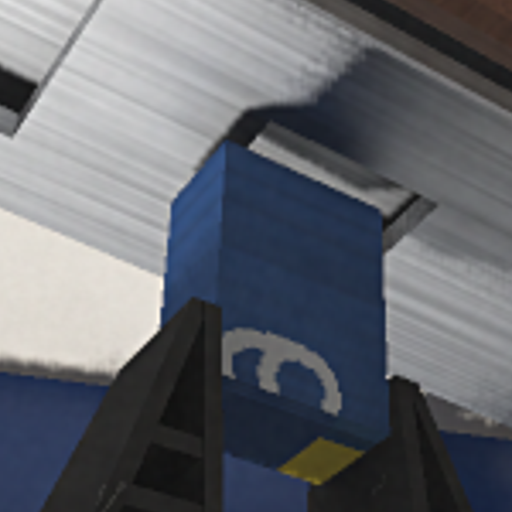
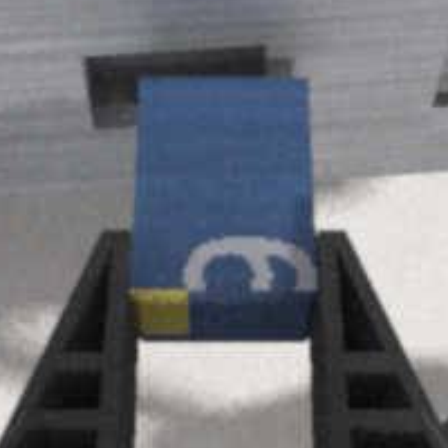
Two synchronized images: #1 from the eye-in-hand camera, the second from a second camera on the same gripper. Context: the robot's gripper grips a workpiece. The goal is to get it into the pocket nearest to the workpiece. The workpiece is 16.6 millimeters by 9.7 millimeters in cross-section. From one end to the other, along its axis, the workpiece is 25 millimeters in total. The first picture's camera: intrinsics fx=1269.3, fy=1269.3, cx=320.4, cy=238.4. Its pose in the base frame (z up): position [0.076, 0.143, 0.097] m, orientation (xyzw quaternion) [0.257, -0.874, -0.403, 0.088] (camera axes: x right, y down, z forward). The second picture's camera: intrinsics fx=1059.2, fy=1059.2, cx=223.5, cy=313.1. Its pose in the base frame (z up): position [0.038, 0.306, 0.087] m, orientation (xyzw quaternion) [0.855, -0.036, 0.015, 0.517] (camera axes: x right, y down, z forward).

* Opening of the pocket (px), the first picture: x=323, y=199
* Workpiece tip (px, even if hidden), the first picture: x=277, y=199
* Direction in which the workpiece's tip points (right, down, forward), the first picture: [0.00, -0.77, 0.63]
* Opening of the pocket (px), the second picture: x=176, y=89
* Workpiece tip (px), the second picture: x=224, y=103
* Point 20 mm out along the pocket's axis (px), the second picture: x=186, y=254
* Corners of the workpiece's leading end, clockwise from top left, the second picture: x=147, y=76, x=300, y=76, x=295, y=128, x=152, y=128
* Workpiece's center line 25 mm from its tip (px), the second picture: x=224, y=320
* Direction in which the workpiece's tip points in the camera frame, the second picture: [0.00, -0.89, 0.46]
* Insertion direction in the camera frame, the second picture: [-0.06, -0.88, 0.46]
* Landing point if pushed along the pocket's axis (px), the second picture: x=222, y=85
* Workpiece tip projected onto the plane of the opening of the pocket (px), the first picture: x=279, y=180
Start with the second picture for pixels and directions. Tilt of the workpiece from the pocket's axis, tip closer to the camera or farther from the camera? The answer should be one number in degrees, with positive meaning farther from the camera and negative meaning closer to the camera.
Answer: 0.0
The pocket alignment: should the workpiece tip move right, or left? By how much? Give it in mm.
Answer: Left, 5 mm
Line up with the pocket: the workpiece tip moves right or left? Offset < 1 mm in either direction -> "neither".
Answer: Left
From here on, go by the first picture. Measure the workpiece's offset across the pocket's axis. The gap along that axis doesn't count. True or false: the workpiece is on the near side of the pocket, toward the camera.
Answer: True
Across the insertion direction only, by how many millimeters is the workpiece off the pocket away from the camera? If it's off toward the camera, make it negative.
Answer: -2 mm
